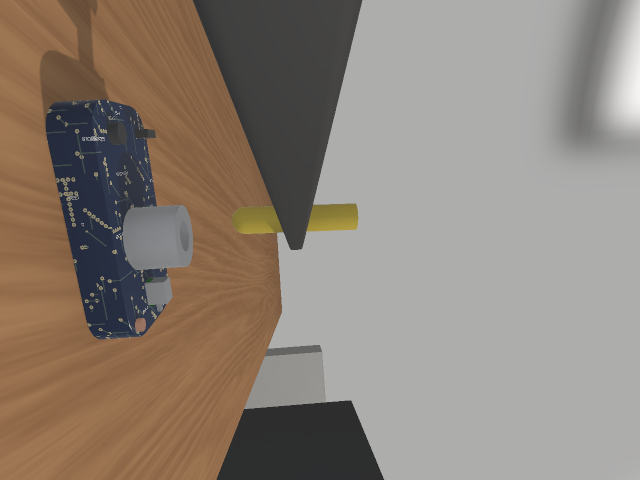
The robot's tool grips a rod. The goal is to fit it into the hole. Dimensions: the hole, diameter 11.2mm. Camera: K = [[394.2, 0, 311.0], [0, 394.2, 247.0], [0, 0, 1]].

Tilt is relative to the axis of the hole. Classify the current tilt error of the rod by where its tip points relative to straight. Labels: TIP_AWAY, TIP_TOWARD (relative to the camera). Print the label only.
TIP_TOWARD

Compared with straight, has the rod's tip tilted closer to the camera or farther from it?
Closer to the camera.

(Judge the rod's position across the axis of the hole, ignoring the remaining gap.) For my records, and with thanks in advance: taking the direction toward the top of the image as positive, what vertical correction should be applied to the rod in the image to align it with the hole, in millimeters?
-4.2 mm

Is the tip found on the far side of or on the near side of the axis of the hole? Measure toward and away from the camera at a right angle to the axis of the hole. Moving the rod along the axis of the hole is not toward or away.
far side

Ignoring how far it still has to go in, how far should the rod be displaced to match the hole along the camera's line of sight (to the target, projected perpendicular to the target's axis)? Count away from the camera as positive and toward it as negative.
-2.3 mm

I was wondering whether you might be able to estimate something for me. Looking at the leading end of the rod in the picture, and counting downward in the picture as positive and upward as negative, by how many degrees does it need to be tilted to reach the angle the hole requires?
+1.7°
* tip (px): (231, 220)
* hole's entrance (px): (184, 235)
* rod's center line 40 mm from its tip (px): (341, 217)
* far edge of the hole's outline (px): (189, 235)
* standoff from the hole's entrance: 16.5 mm
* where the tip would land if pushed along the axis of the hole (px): (185, 223)
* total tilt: 3.5°
